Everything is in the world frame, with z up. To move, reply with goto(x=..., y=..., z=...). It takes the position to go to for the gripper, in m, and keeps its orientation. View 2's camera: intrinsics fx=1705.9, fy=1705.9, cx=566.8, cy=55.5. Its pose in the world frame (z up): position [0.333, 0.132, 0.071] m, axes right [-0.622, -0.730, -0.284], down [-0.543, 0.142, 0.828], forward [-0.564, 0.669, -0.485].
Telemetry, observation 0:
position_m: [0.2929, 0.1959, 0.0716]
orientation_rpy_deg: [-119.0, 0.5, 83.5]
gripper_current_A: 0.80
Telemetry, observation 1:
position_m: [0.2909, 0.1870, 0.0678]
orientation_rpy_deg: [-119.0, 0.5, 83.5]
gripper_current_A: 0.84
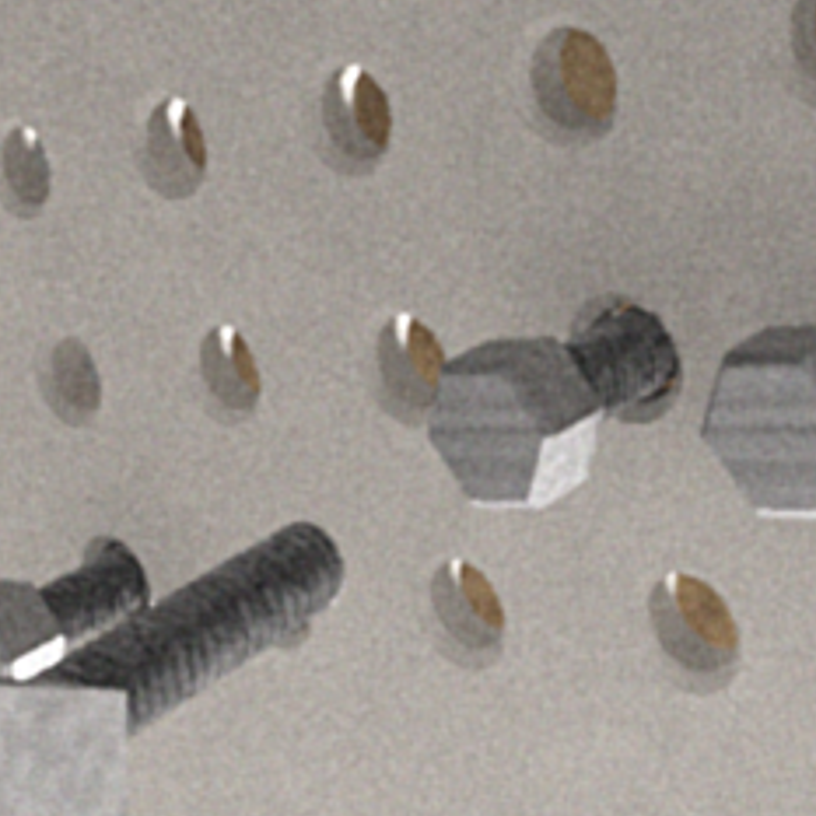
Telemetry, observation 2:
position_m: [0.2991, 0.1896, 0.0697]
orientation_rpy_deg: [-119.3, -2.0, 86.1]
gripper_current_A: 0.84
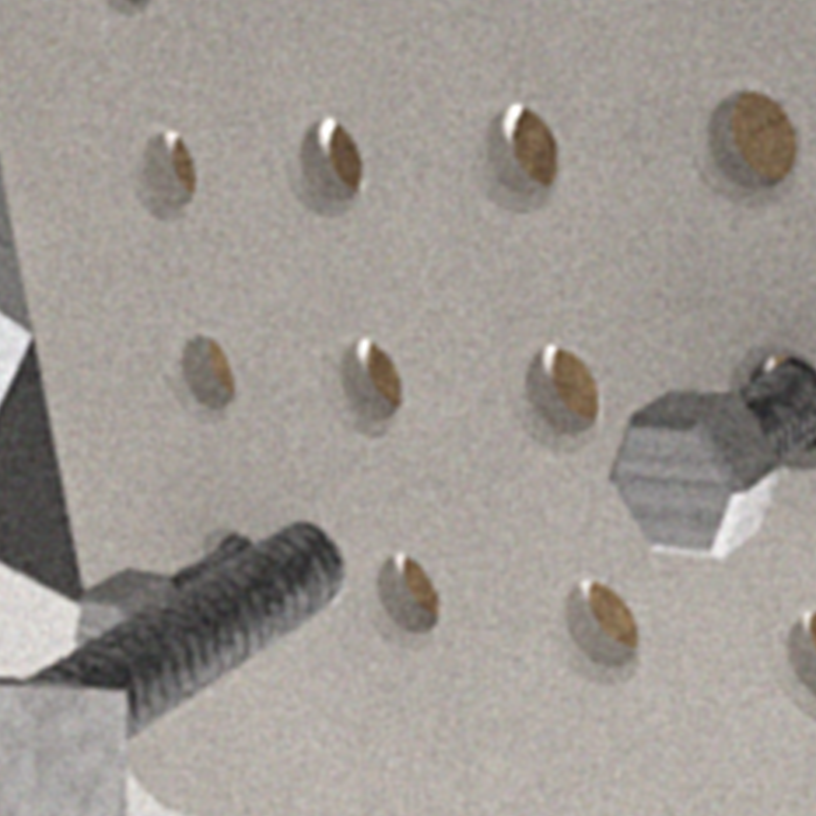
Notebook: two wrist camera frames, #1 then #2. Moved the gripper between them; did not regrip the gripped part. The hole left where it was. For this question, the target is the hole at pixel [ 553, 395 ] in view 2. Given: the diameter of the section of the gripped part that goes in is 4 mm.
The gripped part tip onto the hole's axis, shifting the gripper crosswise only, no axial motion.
goto(x=0.2997, y=0.1909, z=0.0692)

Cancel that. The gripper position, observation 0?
[0.2929, 0.1959, 0.0716]

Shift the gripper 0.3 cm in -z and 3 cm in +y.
goto(x=0.2991, y=0.2196, z=0.0667)
